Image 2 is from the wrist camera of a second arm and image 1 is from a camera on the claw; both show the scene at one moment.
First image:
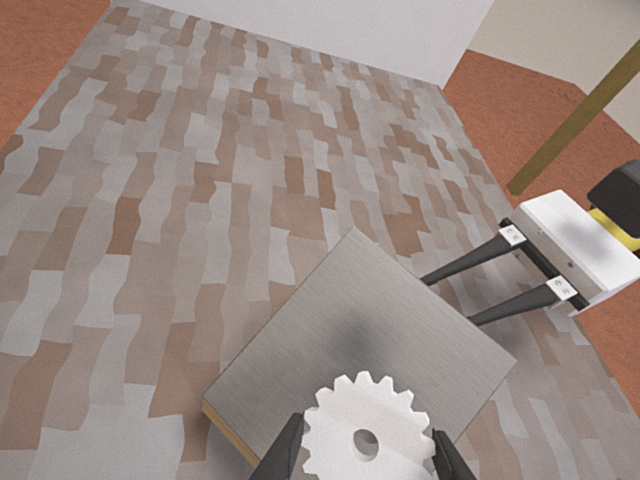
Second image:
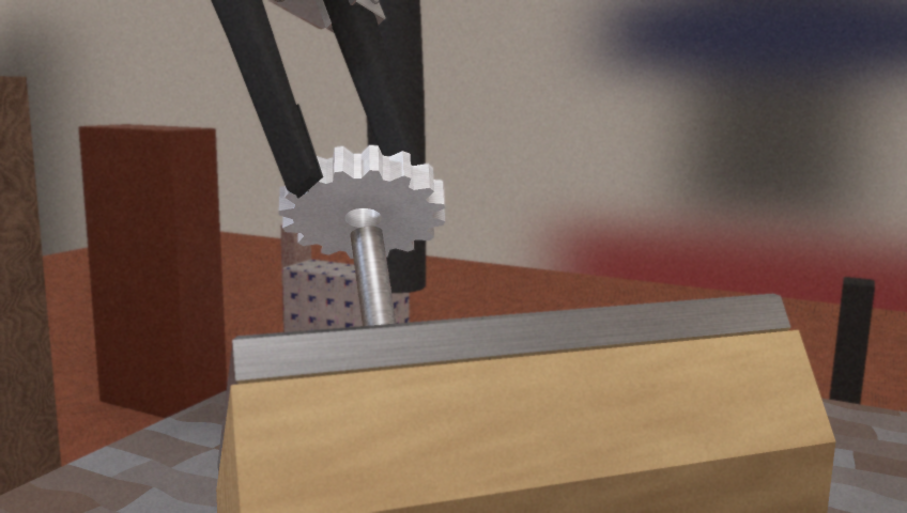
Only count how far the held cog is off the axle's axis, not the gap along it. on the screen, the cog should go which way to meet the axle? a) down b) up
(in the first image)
b

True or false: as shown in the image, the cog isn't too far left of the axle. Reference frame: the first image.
False

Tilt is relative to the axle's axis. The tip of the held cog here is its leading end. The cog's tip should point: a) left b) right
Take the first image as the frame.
a

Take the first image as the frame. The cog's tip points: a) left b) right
b

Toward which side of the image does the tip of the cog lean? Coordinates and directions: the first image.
Right
